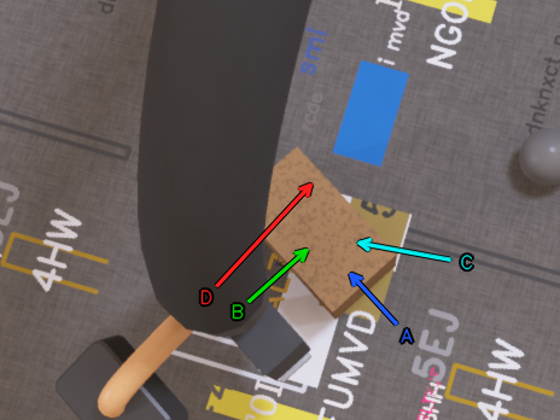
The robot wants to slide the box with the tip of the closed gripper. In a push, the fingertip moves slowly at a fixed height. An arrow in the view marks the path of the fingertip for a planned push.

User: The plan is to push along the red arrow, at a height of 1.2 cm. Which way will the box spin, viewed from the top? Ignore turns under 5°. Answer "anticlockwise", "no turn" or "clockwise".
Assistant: clockwise
